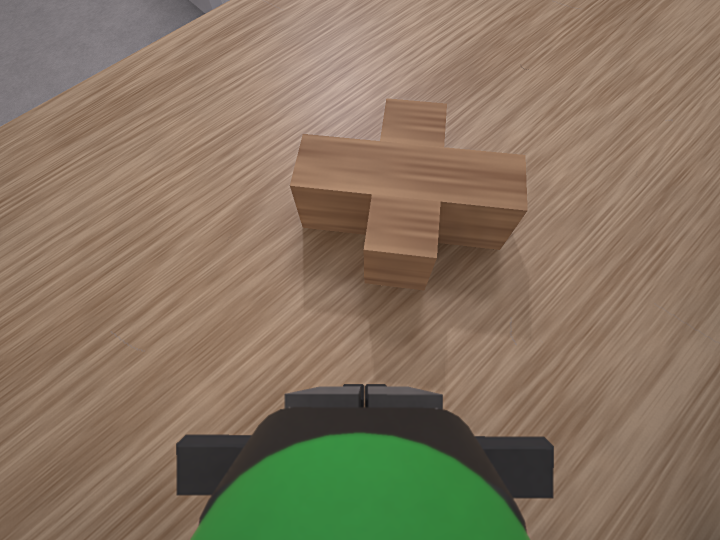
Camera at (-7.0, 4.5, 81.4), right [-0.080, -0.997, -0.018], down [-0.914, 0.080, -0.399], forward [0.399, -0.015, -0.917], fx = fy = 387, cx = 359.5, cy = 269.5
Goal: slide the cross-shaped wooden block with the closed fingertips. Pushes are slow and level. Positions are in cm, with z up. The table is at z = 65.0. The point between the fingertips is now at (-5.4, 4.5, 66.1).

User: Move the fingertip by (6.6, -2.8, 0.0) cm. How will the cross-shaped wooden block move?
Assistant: It slides, and turns counterclockwise by about 10° (seen from above).
